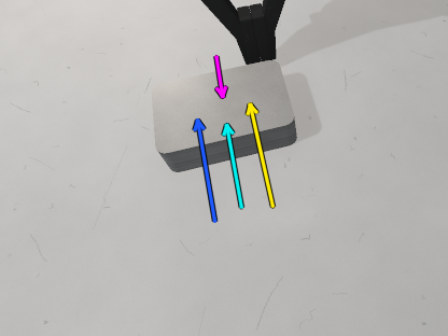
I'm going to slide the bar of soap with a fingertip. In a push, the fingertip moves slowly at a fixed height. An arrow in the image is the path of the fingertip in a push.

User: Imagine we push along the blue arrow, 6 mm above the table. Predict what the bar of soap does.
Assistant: It slides, and turns clockwise by about 25° (seen from above).
